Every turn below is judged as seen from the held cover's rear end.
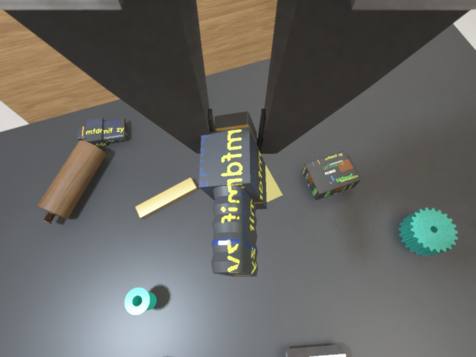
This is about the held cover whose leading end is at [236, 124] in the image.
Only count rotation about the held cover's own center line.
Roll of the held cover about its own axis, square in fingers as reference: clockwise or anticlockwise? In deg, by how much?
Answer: anticlockwise, 15°

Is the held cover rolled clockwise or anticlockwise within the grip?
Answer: anticlockwise

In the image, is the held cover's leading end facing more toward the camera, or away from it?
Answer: away
